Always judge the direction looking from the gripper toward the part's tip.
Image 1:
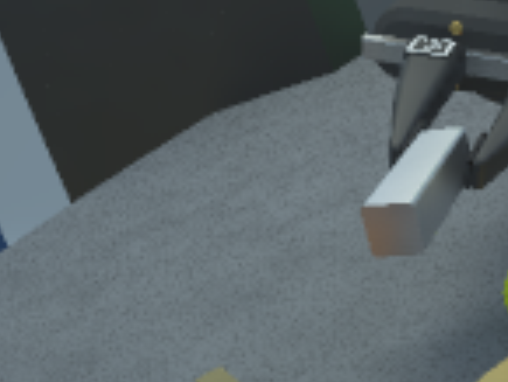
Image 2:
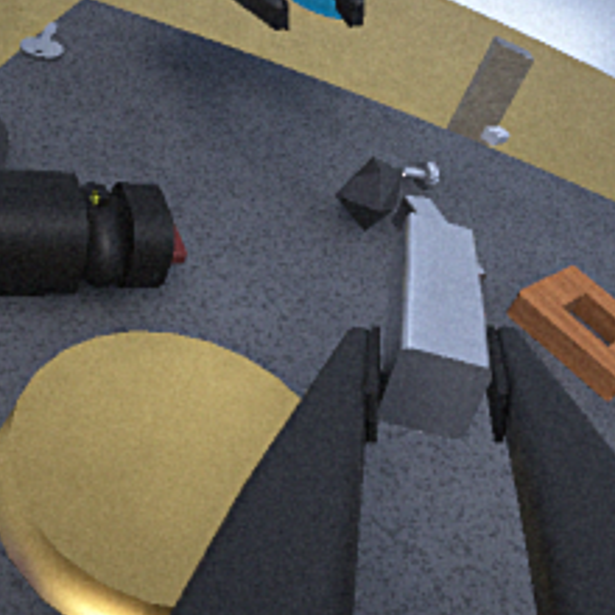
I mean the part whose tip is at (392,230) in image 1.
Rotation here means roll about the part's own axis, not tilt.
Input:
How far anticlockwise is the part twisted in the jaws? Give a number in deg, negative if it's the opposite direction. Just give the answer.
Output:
-17
